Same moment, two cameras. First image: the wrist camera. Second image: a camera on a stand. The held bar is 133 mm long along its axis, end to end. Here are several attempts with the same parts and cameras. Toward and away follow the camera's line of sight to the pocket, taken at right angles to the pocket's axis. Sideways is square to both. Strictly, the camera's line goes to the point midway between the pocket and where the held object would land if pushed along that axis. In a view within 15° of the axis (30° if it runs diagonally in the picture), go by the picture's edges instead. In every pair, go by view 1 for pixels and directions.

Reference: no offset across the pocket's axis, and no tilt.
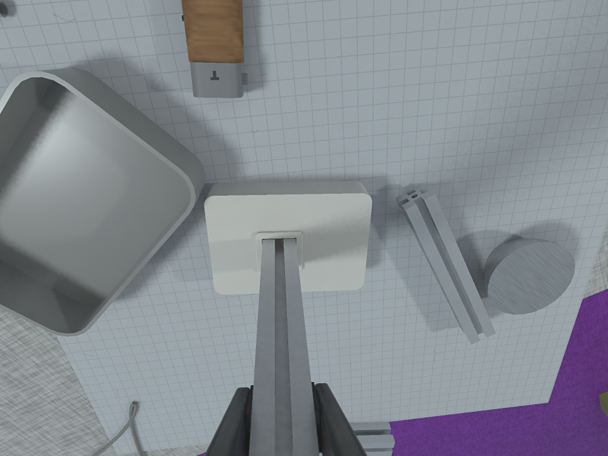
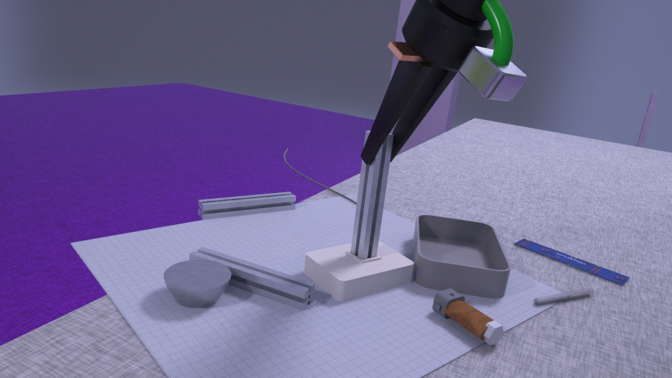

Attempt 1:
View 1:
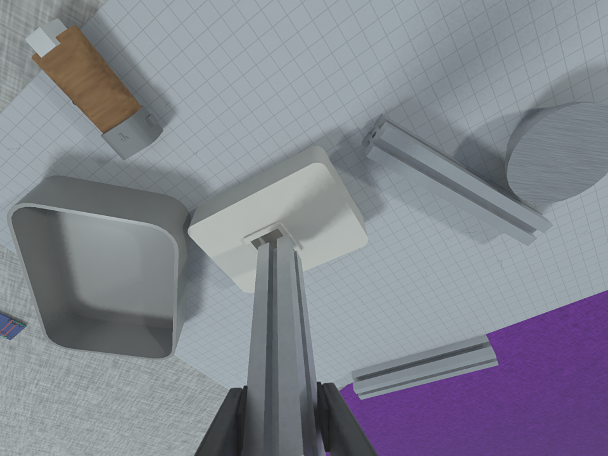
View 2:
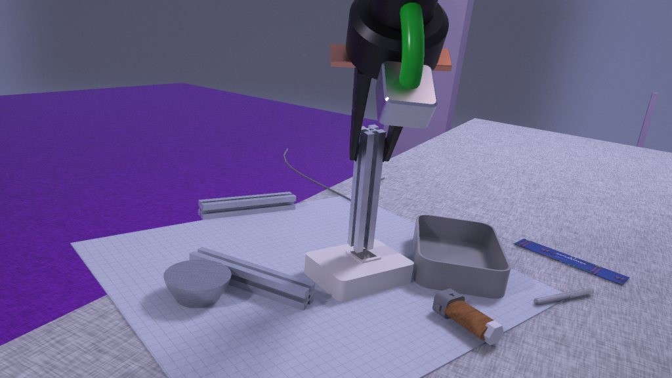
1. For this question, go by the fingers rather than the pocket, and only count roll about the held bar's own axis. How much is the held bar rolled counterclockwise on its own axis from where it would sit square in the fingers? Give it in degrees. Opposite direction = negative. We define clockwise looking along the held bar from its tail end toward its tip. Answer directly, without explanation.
+24
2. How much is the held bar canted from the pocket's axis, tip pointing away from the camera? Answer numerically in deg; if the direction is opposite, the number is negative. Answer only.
+11
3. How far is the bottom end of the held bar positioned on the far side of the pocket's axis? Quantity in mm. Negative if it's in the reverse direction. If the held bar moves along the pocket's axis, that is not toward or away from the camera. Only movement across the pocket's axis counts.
-3.4
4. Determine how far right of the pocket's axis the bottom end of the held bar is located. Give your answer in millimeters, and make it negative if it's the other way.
+5.0
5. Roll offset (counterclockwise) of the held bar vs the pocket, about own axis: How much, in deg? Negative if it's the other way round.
-6
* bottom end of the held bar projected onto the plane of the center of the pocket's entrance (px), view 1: (280, 242)
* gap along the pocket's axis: 10.5 mm

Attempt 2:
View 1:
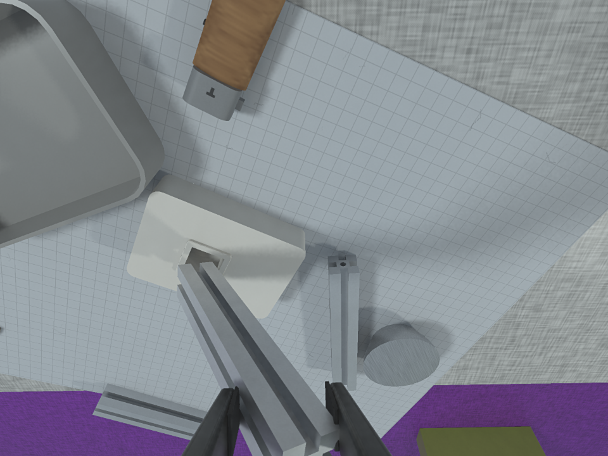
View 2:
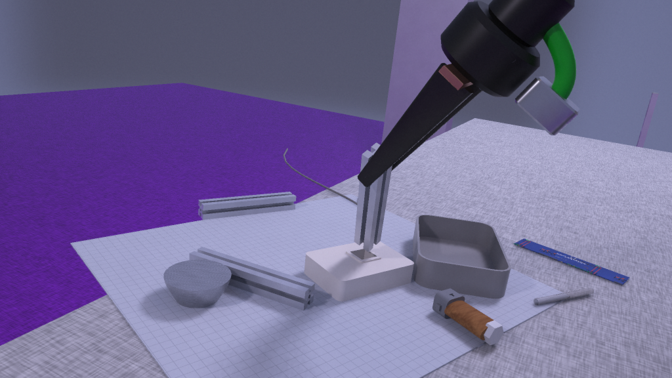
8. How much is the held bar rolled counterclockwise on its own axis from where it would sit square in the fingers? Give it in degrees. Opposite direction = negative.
-8
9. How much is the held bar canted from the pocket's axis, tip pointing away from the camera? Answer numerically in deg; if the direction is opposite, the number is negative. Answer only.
+23
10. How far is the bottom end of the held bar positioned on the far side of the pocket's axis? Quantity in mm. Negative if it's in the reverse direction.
-1.0
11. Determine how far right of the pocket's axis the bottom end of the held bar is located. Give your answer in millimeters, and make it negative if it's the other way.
-1.9
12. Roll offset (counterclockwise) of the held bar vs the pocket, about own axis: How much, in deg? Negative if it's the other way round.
+15
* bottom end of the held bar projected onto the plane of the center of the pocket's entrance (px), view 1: (200, 262)
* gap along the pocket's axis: 15.0 mm

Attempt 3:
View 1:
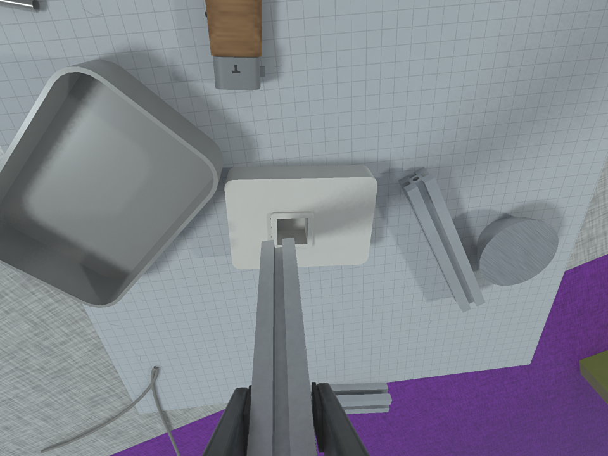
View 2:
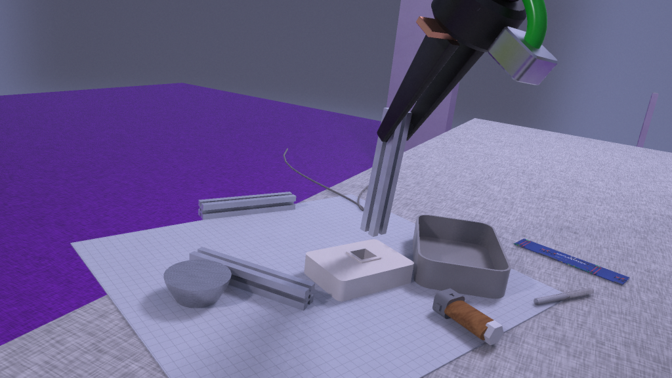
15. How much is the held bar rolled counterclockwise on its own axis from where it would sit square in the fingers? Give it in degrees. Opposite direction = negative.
+6
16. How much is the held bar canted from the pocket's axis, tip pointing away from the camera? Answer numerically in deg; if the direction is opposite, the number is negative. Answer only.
+4
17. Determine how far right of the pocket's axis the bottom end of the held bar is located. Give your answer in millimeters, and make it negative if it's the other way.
-9.4
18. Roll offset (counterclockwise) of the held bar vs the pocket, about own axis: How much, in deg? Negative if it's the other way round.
+6
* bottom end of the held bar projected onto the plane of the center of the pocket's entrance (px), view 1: (278, 232)
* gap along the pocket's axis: 24.8 mm
